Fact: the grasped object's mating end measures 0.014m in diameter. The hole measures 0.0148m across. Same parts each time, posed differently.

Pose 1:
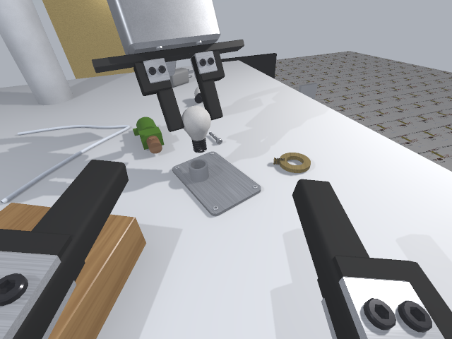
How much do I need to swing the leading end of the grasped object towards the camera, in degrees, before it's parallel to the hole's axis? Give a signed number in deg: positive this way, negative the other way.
-1

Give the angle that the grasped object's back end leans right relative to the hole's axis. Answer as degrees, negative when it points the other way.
-1
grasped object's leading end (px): (200, 149)
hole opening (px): (198, 164)
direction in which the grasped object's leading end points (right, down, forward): [0.06, 0.79, 0.61]
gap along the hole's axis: 8 mm

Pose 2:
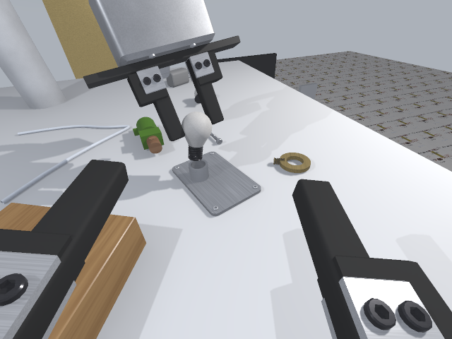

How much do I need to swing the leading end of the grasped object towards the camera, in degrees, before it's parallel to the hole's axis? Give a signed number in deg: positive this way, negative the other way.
-6

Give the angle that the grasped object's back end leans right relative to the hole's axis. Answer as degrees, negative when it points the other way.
10
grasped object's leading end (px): (195, 158)
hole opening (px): (198, 164)
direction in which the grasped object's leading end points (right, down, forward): [-0.11, 0.86, 0.50]
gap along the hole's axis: 7 mm

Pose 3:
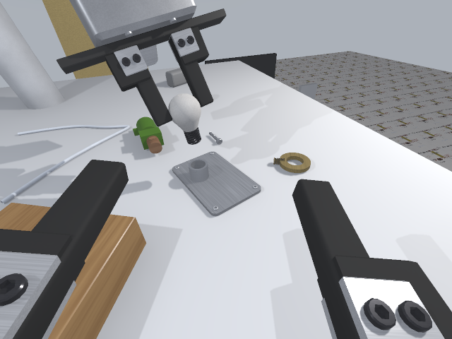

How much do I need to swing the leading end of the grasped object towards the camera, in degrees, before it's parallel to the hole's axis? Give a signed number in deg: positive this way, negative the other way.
3

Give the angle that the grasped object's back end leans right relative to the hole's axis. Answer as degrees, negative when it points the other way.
-8
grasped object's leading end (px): (194, 140)
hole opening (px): (198, 164)
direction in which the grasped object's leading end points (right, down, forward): [0.18, 0.72, 0.67]
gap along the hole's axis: 24 mm

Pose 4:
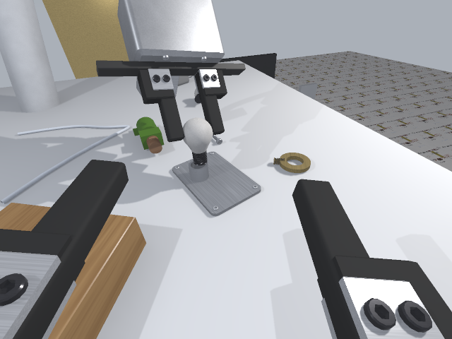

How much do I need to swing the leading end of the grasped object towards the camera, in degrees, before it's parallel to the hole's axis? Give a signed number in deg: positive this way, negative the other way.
0

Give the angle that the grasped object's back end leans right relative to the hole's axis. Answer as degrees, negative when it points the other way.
1
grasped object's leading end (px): (200, 161)
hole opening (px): (198, 164)
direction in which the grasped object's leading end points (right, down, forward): [0.03, 0.79, 0.62]
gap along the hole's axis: 3 mm

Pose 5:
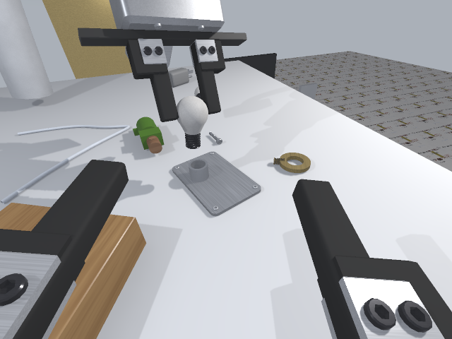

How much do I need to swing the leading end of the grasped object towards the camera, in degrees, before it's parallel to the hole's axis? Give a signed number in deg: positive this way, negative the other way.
-3

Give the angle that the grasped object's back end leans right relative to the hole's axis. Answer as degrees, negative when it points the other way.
6
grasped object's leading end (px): (193, 145)
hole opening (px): (198, 164)
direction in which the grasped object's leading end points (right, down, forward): [-0.05, 0.83, 0.56]
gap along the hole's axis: 22 mm
